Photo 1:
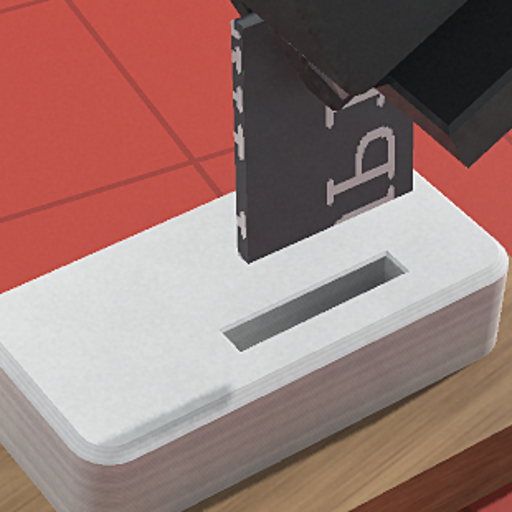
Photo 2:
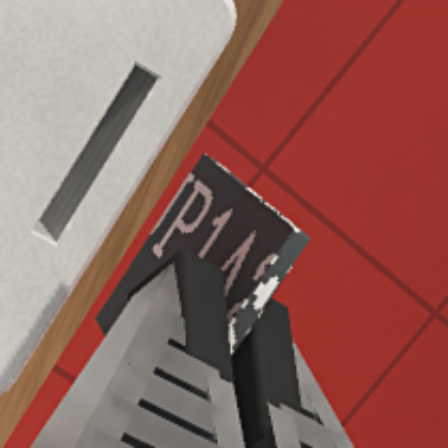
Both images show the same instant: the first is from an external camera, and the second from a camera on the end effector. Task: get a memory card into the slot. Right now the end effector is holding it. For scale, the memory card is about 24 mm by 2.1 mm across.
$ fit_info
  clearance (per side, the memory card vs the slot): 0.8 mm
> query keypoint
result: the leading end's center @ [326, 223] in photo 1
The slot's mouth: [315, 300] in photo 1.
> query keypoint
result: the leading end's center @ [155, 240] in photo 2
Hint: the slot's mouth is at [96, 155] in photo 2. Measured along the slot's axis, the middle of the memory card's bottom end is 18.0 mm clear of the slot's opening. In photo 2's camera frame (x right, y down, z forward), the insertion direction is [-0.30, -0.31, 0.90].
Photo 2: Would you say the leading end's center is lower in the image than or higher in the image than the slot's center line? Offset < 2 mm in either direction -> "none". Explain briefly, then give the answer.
Leading end at [155, 240], slot at [96, 155]
Gap along the axis ≈ 18.0 mm
Pushed straight in, it lands at [109, 193]
Its miss has a component of 39.4 px toward the bottom of the picture
Scale that way ≈ 7.17 px/mm
Offset = 39.4 / 7.17 = 5.5 mm
Answer: lower

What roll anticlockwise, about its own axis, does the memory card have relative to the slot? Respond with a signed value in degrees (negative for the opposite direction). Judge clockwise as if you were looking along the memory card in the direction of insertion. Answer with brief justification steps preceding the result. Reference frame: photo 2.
Across its leading end, its midline runs from [101, 321] to [209, 156]
Matched to the slot, that would run from [103, 322] to [208, 155]
So it's rolled about 1° clockwise
Answer: -1

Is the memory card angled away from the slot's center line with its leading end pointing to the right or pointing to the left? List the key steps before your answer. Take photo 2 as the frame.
Leading end at [155, 240]
30 mm back along its center line: [228, 329]
If it were straight, that would be at [257, 344]
The difference has a component of 29.6 px to the left
At about 9.42 px/mm, that's 29.6 / 9.42 = 3.1 mm
Its rear end leans asin(3.1 / 30) = 6° that way, so its leading end points to the right
Answer: right

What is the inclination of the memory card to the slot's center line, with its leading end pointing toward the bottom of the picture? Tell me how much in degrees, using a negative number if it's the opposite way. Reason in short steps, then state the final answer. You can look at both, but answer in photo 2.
Leading end at [155, 240]
30 mm back along its center line: [228, 329]
If it were straight, that would be at [257, 344]
The difference has a component of 18.3 px toward the top of the picture
At about 9.19 px/mm, that's 18.3 / 9.19 = 2.0 mm
Its rear end leans asin(2.0 / 30) = 4° that way, so its leading end points toward the bottom of the picture
Answer: 4
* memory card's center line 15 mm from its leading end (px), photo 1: [325, 117]
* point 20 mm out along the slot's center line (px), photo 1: [327, 178]
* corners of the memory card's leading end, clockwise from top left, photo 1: [237, 256], [401, 183], [412, 192], [248, 265]
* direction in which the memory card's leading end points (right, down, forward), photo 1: [0.07, 0.87, 0.48]
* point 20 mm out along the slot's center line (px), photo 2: [146, 204]
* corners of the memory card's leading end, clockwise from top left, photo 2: [202, 152], [216, 161], [108, 325], [94, 318]
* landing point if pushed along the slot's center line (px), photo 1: [315, 333]

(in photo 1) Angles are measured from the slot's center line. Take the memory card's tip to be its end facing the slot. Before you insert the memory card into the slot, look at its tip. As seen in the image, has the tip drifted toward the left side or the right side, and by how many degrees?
The right side, 5 degrees

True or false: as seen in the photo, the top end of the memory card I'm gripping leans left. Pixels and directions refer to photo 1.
True

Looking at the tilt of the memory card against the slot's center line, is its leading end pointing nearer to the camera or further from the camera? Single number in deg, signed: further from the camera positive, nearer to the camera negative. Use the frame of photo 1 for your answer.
-5

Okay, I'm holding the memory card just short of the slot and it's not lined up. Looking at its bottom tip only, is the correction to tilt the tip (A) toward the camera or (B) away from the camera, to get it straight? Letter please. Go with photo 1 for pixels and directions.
B
